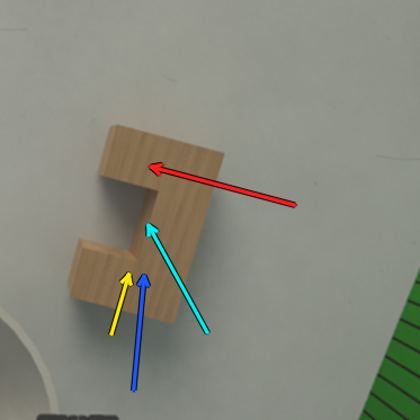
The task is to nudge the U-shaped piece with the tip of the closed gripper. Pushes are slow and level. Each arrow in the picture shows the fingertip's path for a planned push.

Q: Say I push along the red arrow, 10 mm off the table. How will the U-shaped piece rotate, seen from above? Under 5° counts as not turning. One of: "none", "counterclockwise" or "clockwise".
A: counterclockwise
